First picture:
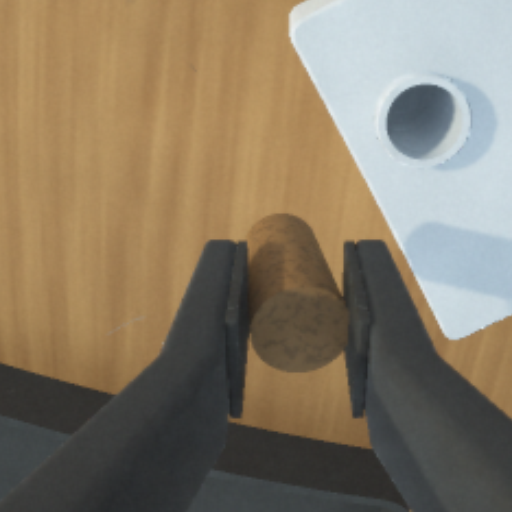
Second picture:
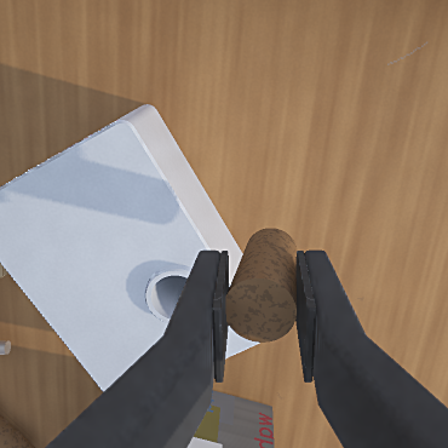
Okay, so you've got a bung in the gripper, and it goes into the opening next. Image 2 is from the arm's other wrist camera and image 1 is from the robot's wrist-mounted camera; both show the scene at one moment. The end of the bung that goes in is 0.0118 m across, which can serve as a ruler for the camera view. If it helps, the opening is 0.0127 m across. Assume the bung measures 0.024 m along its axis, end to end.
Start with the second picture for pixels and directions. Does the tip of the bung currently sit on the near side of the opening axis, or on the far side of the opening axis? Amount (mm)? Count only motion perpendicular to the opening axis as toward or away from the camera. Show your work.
The second picture: tip at [271, 251], opening at [176, 298]
The first picture: tip at [280, 246], opening at [424, 122]
Let g be the gap along the axis, d the offset away from the second picture's camera, and s the offset to the right in the second picture
s ≈ 20.2 mm
In the second picture it looks -14.9 mm out along the axis: 0.52 g + 0.84 d - 0.13 s = -14.9
In the first picture it looks 2.1 mm out along the axis: 0.32 g - 0.64 d - 0.7 s = 2.1
Solving: g = 9.6 mm, d = -20.6 mm
=> 20.6 mm to the near side

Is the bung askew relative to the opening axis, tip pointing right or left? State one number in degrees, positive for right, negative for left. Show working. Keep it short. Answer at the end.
Tip at [271, 251]
20 mm back along its center line: [262, 297]
If it were straight, that would be at [275, 298]
The difference has a component of 12.5 px left
At about 5.58 px/mm, that's 12.5 / 5.58 = 2.2 mm
Its back end leans asin(2.2 / 20) = 6° that way, so its tip points right
=> 6

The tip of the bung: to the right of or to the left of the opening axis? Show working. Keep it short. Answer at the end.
Tip at [271, 251], opening at [176, 298]
Gap along the axis ≈ 10.0 mm
Pushed straight in, it lands at [270, 234]
Its miss has a component of 83.5 px right
Scale that way ≈ 4.13 px/mm
Offset = 83.5 / 4.13 = 20.2 mm
=> right
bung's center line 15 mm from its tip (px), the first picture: [292, 294]
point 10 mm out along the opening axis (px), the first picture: [437, 139]
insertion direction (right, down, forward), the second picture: [0.00, -0.35, 0.94]
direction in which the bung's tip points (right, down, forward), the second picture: [0.11, -0.34, 0.93]
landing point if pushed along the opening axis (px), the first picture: [280, 221]

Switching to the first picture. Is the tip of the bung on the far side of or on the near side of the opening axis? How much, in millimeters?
10.0 mm to the far side
